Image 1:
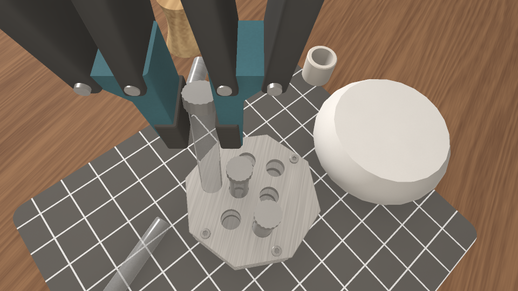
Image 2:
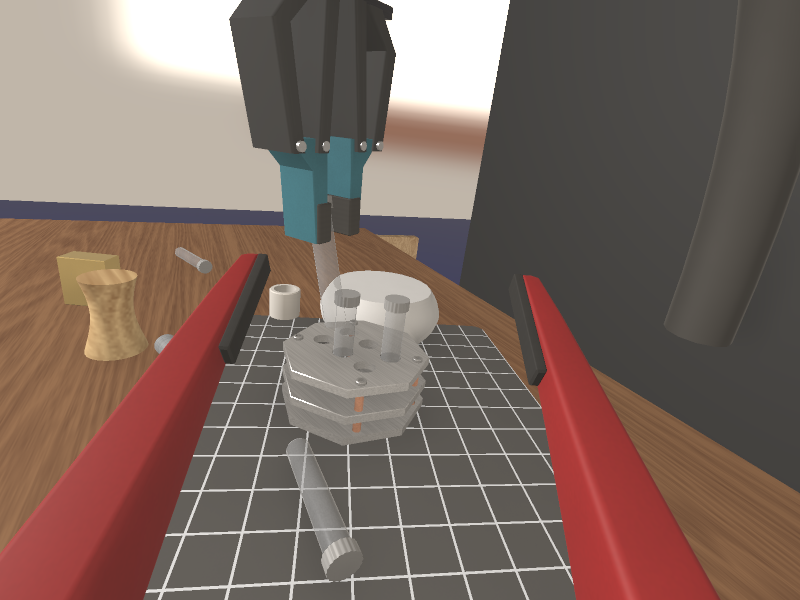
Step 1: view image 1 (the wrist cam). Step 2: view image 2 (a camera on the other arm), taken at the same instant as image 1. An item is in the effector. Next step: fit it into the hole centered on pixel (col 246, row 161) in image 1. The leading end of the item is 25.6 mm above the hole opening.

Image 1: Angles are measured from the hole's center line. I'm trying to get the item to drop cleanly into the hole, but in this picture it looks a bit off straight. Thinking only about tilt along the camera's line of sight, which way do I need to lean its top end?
Toward the camera
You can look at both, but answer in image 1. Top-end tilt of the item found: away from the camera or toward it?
The top end is tilted 15° away from the camera.
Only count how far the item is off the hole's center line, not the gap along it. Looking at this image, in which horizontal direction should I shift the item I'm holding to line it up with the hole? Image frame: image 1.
To the right.
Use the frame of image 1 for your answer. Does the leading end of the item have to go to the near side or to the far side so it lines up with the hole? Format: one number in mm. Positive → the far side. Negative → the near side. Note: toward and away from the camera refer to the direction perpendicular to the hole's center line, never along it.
24.4
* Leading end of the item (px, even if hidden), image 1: [212, 185]
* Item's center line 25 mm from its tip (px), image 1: [208, 159]
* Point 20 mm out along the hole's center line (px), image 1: [247, 149]
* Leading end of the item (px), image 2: [335, 325]
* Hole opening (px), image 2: [323, 339]
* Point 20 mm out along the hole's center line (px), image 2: [325, 311]
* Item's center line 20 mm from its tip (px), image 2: [330, 291]
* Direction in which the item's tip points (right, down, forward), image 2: [0.10, 0.97, 0.23]
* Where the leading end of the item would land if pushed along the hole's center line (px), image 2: [333, 364]
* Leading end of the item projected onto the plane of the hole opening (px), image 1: [214, 196]
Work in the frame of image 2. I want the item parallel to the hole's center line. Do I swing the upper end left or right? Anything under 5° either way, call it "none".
Right
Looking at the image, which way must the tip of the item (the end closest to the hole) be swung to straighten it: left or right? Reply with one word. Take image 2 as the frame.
left
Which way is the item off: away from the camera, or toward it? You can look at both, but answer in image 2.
toward
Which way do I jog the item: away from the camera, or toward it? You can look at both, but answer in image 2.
away
